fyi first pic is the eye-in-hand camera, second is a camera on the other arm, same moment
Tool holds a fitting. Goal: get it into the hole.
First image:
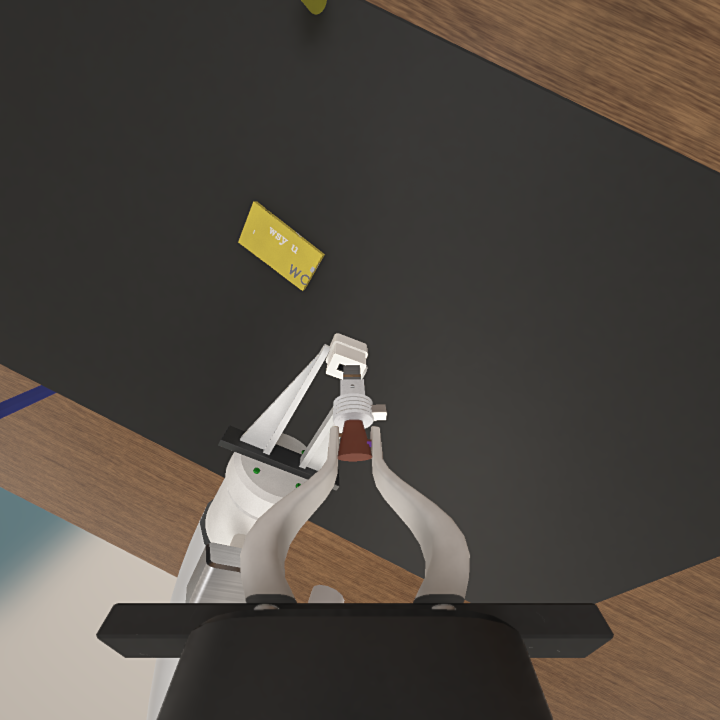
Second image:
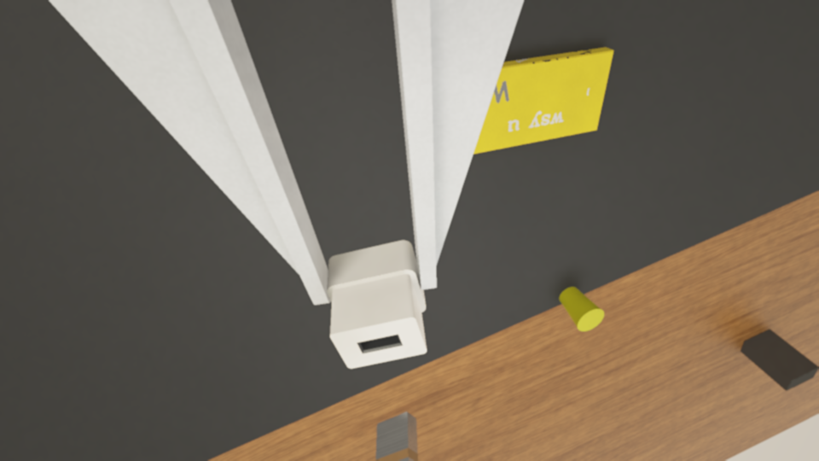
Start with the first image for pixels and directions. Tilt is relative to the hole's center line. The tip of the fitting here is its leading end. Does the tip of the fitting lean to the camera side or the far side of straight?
It leans to the camera side, by 4°.
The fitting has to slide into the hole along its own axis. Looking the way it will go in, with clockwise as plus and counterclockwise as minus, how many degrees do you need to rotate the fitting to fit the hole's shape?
+23°
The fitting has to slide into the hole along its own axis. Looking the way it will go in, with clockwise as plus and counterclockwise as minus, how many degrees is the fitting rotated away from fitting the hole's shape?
-23°
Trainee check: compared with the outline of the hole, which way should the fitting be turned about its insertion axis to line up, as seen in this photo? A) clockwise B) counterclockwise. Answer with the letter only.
A
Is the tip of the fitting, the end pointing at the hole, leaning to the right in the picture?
No
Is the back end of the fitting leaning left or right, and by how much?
Right, 2°
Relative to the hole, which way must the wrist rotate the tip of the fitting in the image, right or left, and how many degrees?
Right, 2 degrees
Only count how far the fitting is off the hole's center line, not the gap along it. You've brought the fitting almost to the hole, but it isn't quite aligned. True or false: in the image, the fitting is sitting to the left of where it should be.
False
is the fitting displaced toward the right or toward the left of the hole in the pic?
toward the right
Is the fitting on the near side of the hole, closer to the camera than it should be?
Yes
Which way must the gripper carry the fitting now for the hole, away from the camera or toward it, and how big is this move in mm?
Away from the camera, 11 mm.
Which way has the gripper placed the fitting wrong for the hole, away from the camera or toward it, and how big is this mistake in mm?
Toward the camera, 11 mm.
